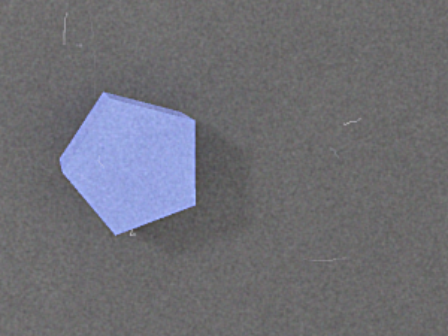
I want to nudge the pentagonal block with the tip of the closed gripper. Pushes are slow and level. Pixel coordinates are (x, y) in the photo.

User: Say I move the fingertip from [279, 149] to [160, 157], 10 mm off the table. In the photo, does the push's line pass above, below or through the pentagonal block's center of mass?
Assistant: Through it

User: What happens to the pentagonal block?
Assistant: It slides along with almost no turn.
